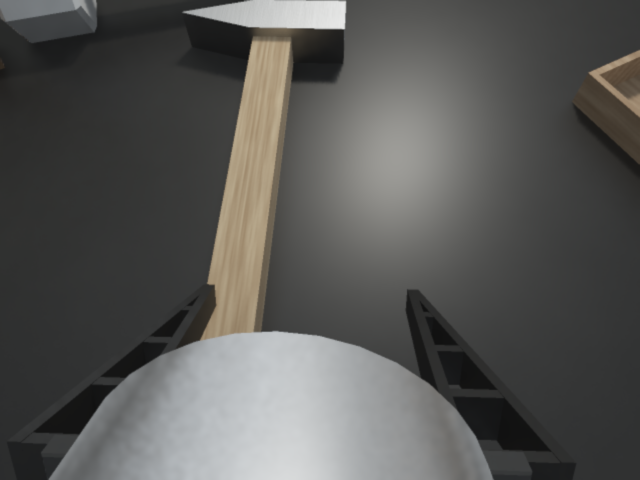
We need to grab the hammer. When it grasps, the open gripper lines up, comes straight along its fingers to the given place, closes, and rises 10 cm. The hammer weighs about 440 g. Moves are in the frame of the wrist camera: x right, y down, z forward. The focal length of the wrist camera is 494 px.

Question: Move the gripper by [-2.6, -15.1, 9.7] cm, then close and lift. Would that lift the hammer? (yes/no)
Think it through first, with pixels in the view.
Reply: Open fingertips: [206, 10] and [330, 11]
Their height above the table: 3.5 cm
Way in: clear.
Between the pads: nothing. They close 1.0 cm short of it.
Answer: no
